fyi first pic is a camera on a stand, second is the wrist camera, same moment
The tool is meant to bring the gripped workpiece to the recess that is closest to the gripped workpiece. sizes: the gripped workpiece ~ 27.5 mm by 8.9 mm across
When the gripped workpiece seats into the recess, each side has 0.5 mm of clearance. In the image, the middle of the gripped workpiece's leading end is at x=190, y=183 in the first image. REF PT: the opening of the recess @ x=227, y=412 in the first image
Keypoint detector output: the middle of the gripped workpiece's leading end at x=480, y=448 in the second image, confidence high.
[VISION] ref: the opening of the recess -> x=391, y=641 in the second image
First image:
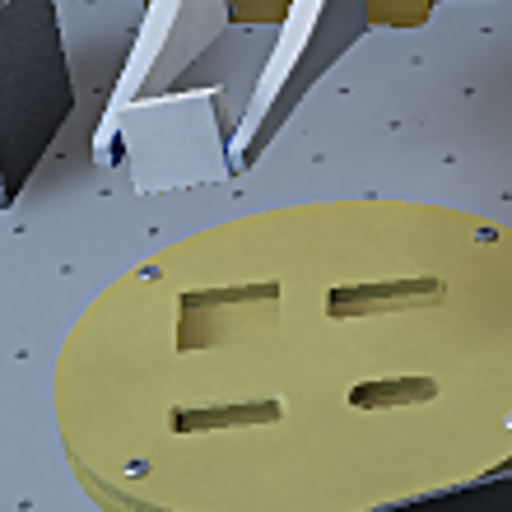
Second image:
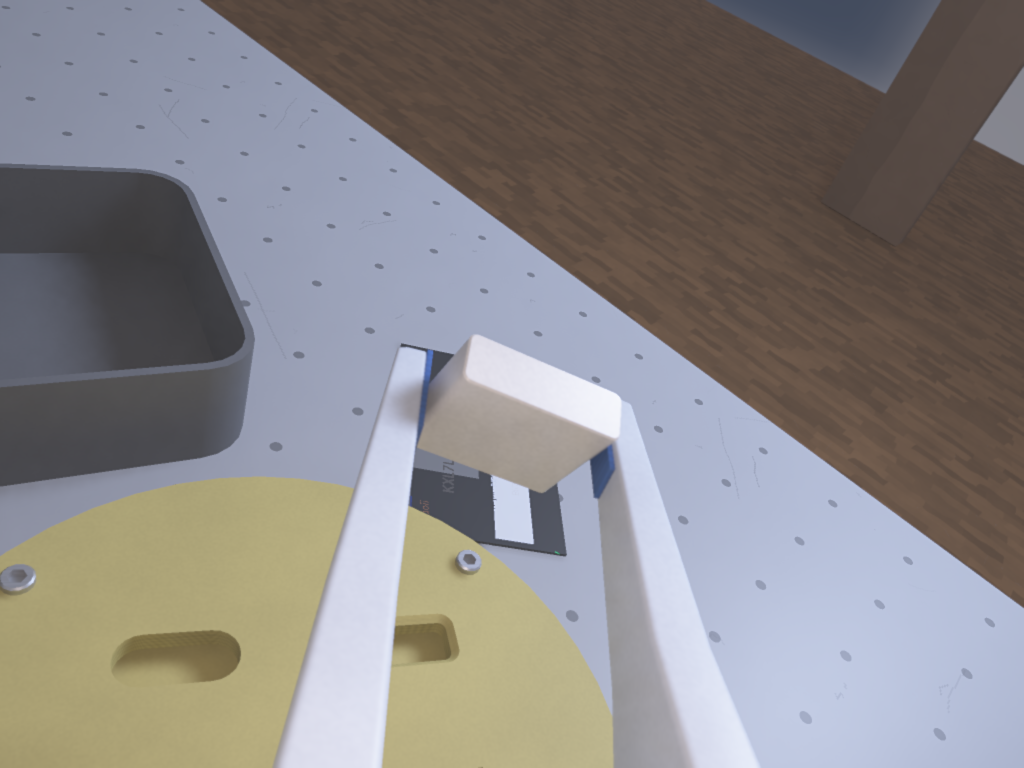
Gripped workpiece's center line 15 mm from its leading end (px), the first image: x=176, y=128
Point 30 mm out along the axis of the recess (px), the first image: x=211, y=323
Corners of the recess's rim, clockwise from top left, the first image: x=175, y=407, x=279, y=395, x=279, y=417, x=174, y=430
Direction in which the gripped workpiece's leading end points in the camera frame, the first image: [0.21, 0.95, 0.23]
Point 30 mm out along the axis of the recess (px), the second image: x=421, y=561
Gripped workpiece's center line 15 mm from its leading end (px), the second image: x=521, y=410
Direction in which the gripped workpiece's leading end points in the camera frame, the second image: [-0.47, 0.46, 0.75]
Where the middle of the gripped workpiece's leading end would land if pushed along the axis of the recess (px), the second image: x=394, y=665
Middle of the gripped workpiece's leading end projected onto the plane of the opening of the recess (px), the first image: x=229, y=398
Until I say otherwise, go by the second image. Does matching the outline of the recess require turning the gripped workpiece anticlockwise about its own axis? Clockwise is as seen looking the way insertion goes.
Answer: Yes
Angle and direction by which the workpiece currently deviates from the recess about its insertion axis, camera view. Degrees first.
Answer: 16° clockwise
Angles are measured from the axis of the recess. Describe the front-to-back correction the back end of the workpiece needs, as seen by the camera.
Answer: Leaning away from the camera
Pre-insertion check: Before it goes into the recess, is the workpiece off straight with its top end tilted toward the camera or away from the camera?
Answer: Its top end is tilted 15° toward the camera.
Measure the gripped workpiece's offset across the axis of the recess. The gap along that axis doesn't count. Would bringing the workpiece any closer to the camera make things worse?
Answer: Yes
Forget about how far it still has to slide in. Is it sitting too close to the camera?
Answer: Yes
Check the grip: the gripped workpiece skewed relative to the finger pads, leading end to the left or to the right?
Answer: Left
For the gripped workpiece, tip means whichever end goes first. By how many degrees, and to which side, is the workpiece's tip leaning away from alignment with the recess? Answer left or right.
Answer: 15 degrees, left
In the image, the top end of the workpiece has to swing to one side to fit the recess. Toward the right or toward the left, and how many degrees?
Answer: Toward the left, 15°
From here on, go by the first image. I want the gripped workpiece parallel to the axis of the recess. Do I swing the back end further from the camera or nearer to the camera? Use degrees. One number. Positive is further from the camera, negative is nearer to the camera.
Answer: -21
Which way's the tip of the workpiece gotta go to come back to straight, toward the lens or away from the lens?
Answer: Away
